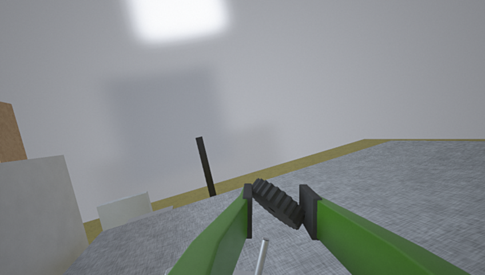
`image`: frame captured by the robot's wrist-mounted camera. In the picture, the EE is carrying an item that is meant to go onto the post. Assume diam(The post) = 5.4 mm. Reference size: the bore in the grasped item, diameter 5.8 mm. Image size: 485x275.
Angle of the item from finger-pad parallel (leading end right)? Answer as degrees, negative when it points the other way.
-37
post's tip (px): (265, 238)
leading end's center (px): (271, 209)
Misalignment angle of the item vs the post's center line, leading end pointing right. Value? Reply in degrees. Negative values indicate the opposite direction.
-22
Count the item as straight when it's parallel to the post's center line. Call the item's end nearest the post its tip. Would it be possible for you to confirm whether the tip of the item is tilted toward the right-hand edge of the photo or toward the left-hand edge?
It is tilted toward the left-hand edge.
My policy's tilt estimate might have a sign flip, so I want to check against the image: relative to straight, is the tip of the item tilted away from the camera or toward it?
The tip is tilted toward the camera.
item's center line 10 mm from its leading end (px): (279, 197)
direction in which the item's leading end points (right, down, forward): [-0.62, 0.72, -0.32]
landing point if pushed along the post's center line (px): (265, 238)
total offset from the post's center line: 0.9 mm
